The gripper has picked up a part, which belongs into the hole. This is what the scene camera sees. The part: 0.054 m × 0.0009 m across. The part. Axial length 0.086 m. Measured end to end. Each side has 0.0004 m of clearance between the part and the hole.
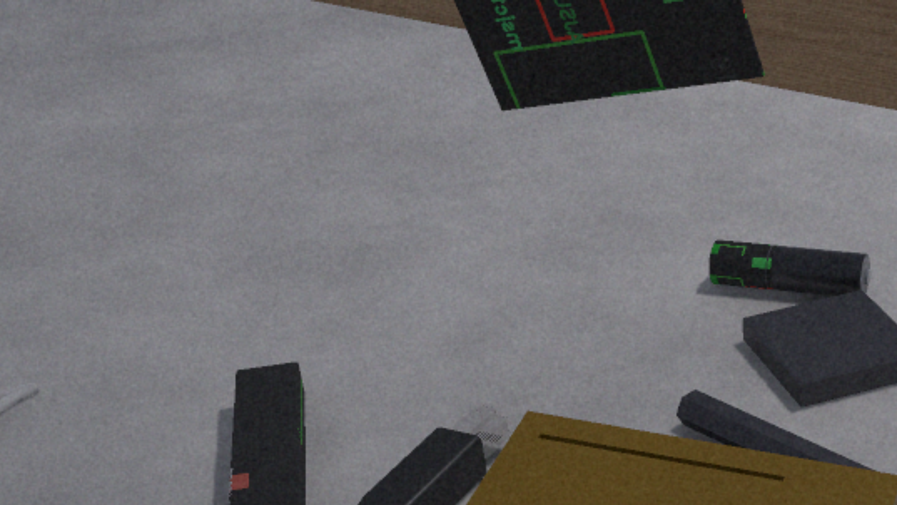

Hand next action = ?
Swing the part's tail end 18.5° to the right and 7.1° further from the camera, pivoting on its tip. Shift the part 6.7 mm to the right and 1.7 mm nearer to the camera. Then slide it straight in.

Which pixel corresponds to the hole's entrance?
(659, 457)

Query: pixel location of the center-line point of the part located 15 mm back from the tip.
(603, 24)

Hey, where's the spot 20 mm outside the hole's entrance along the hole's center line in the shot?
(661, 378)

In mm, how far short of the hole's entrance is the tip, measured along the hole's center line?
82.1 mm

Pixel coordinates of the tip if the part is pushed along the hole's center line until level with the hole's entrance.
(628, 452)

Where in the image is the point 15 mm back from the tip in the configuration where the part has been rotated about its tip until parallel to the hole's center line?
(630, 16)
